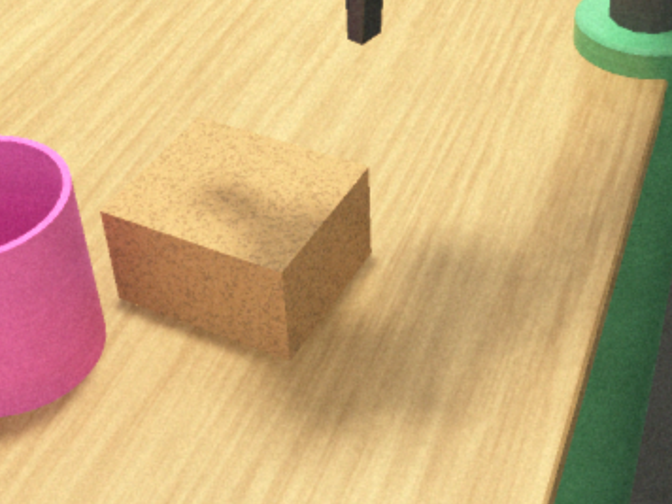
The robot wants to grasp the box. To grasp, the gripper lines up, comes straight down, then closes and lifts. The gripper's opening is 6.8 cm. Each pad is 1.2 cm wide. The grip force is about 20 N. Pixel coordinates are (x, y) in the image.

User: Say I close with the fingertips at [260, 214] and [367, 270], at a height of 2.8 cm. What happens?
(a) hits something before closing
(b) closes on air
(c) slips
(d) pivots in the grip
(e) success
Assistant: a
